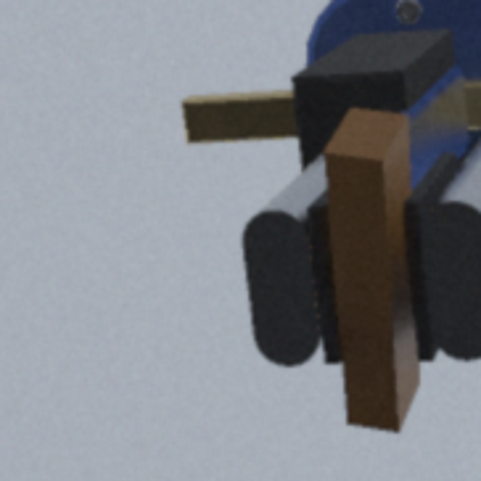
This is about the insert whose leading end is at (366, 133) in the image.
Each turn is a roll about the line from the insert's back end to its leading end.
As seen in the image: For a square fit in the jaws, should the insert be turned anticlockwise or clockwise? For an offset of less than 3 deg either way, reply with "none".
anticlockwise
